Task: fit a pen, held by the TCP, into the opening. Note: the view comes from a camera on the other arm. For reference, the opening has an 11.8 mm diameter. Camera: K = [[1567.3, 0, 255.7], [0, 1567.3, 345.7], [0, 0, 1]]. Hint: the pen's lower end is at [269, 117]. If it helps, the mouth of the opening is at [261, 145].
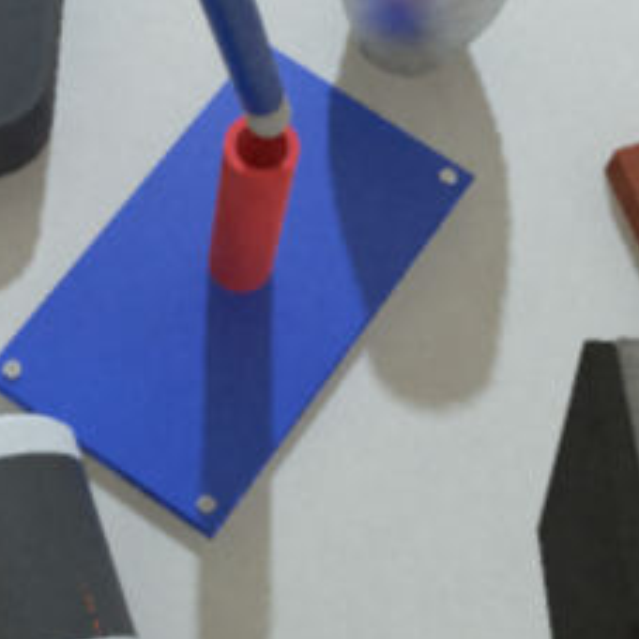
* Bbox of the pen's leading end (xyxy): [251, 100, 287, 134]
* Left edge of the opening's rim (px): [234, 140]
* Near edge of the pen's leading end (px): [267, 134]
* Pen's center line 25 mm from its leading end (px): [252, 68]
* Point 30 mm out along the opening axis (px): [275, 70]
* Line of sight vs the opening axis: 30 degrees
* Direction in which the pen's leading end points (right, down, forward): [0.14, 0.24, 0.96]
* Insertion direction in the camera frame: [-0.09, 0.37, 0.92]
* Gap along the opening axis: 5.5 mm
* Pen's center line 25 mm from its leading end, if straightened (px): [281, 52]
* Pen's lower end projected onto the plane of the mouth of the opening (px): [267, 130]
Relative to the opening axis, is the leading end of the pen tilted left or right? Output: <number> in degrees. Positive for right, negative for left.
12
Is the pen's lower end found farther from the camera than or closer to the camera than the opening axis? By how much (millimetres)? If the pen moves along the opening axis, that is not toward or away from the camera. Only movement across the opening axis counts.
3.9 mm farther
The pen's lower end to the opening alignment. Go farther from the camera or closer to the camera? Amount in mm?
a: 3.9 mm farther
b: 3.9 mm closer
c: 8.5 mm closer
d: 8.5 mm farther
b
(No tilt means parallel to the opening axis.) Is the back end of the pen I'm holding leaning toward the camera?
Yes.
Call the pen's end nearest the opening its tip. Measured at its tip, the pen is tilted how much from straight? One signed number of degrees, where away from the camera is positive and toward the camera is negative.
+10°
